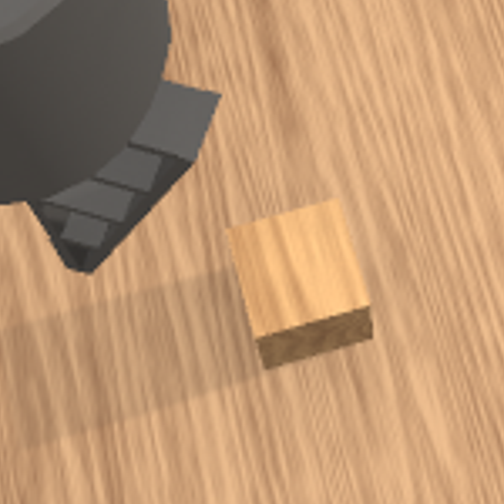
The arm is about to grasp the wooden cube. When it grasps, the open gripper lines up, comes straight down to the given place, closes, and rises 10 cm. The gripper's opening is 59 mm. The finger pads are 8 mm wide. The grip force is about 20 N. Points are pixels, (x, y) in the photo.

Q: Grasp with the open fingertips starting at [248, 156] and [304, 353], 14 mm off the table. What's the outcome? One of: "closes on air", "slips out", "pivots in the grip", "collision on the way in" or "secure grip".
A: secure grip
